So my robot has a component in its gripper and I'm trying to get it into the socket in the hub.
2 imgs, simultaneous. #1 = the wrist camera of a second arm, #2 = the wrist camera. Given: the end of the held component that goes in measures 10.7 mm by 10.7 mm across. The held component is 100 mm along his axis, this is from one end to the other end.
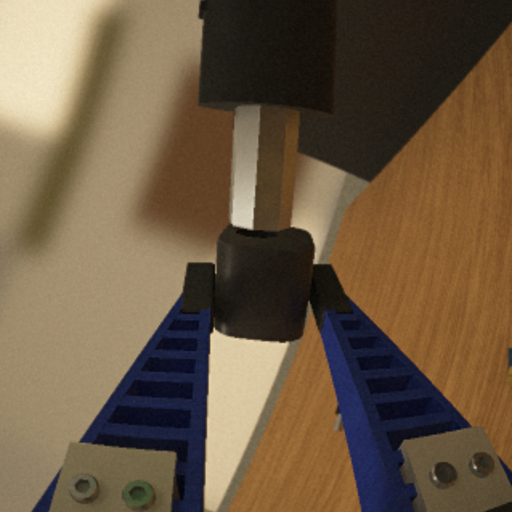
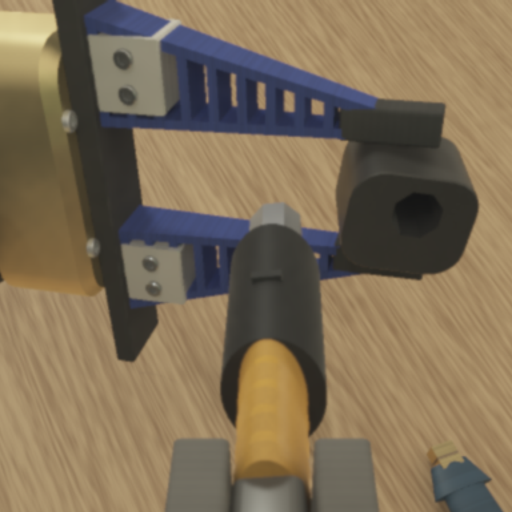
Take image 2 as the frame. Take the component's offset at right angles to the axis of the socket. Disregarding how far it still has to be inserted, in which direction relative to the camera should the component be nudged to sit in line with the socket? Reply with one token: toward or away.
away

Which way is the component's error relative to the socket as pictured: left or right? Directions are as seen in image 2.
Left
